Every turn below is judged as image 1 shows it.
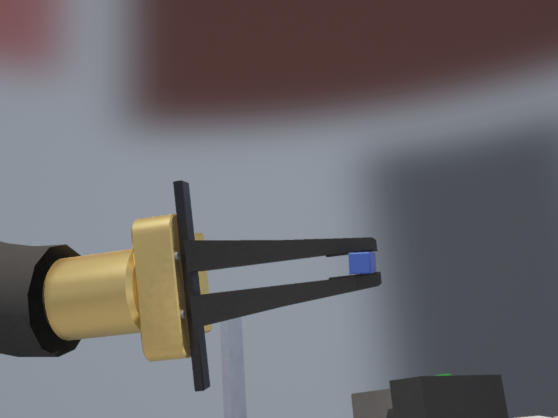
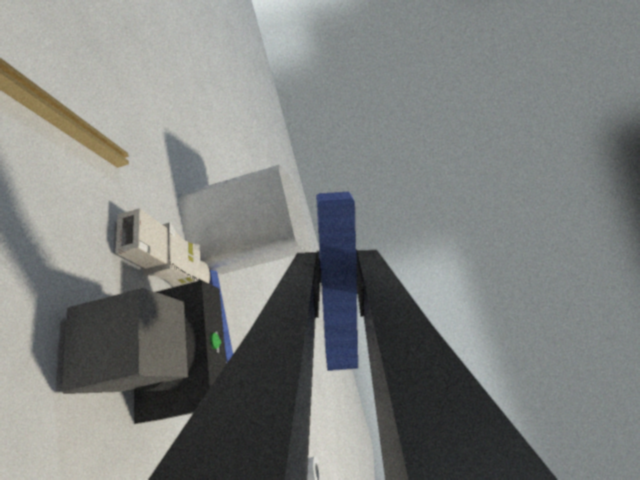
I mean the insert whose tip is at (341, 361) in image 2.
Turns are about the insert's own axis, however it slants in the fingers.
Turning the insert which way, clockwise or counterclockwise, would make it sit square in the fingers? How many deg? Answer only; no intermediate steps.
Counterclockwise, 5 deg
